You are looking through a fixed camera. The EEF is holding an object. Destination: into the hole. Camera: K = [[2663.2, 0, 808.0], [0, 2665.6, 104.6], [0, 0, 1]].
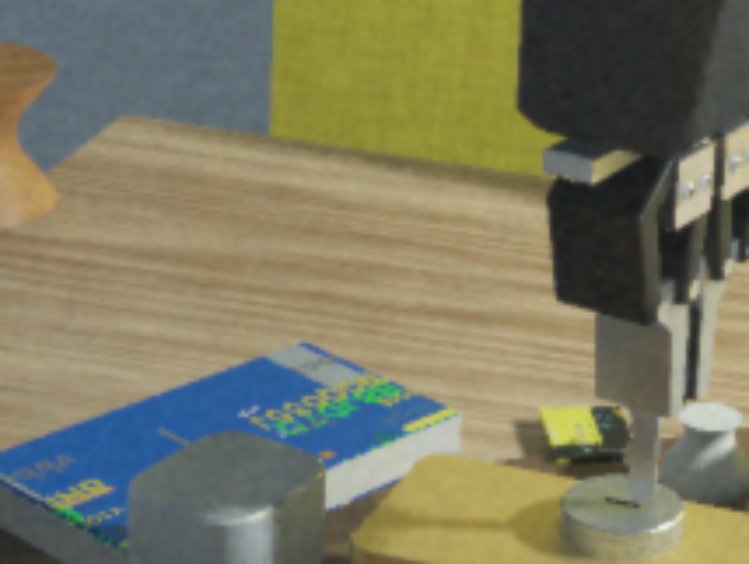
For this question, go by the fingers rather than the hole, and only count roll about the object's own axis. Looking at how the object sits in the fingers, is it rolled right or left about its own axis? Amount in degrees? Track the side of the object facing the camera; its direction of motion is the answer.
Hard to tell from this view: probably between 32.0° left and 14.0° right. I'd look again from closer, or from another side.

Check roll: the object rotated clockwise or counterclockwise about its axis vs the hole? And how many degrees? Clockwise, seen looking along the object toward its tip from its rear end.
Unclear from this view: somewhere between 35.0° clockwise and 10.0° counterclockwise. A closer look or another angle would help.

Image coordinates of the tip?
(637, 499)

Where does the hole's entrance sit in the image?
(622, 502)

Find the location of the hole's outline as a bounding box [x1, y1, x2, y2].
[603, 497, 641, 508]

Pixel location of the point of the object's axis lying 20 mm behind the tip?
(642, 424)

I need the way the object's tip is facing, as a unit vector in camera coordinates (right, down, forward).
[-0.08, 0.95, 0.30]

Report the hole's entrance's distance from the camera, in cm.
66.2 cm

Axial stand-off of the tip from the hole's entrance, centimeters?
0.2 cm

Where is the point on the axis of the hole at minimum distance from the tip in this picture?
(622, 497)

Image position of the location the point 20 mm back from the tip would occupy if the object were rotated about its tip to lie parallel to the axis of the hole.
(643, 425)

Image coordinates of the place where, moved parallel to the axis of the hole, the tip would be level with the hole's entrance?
(637, 505)
